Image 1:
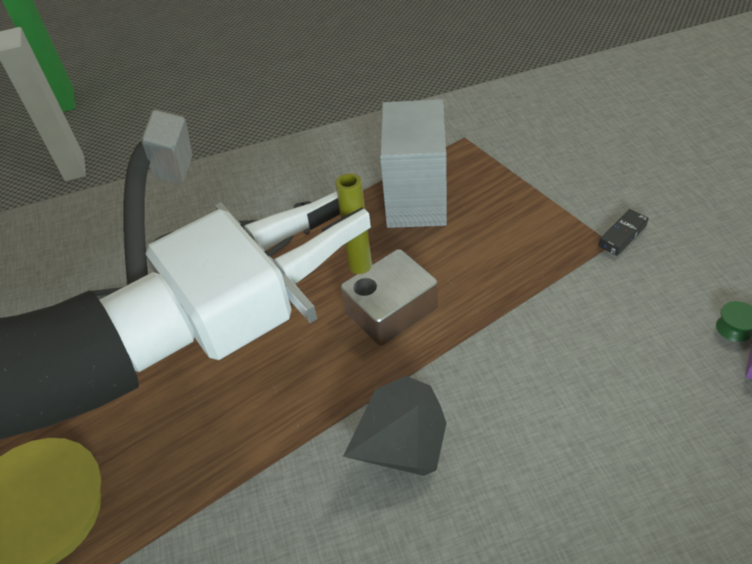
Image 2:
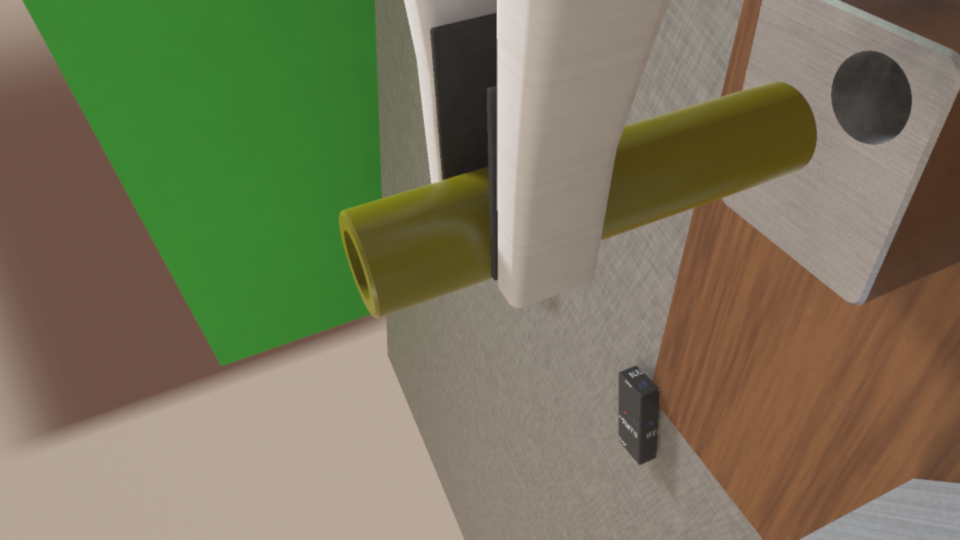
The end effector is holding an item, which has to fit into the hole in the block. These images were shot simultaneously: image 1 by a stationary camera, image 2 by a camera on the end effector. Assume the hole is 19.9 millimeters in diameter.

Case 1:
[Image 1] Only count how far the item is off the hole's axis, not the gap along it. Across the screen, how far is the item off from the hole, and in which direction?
1.5 mm to the left
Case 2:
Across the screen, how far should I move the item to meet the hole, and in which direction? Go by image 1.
1.5 mm to the right
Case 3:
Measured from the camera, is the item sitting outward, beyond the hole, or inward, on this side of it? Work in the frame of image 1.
Outward
